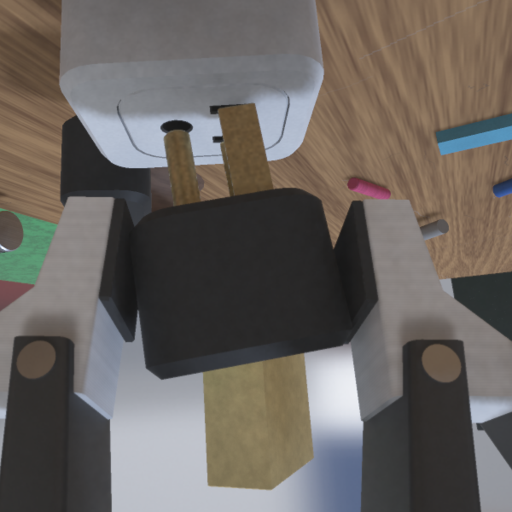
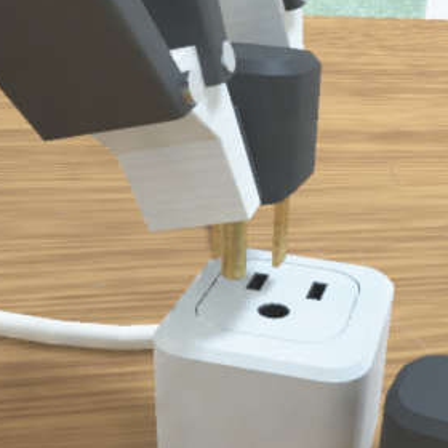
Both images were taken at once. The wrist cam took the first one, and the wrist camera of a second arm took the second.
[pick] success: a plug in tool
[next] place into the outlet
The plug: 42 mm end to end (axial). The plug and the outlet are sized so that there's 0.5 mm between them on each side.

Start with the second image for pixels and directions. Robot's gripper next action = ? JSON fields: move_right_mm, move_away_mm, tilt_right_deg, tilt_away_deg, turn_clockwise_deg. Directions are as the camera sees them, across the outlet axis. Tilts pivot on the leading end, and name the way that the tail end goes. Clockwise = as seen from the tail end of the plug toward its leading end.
{"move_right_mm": 8.0, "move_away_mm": -2.7, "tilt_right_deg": -1, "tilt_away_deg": -7, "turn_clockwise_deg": 0}

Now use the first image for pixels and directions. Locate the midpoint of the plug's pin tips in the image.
(208, 129)

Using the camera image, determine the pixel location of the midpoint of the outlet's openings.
(205, 126)

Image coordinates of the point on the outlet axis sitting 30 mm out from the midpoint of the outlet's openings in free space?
(213, 273)

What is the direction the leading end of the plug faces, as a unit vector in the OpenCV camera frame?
[-0.18, -0.95, 0.26]

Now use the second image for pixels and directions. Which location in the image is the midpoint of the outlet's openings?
(281, 297)

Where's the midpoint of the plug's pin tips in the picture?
(242, 267)

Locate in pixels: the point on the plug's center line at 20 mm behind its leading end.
(245, 168)

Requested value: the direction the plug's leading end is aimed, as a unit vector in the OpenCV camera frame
[-0.08, 0.91, 0.40]

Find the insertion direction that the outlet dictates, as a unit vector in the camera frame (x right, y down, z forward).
[-0.08, 0.86, 0.51]

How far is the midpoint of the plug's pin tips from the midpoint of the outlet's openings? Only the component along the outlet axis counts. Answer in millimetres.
5.0 mm

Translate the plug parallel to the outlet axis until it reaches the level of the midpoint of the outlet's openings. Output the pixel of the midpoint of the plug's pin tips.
(241, 289)

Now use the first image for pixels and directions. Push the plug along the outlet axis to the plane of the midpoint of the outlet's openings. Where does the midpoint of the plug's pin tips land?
(206, 104)
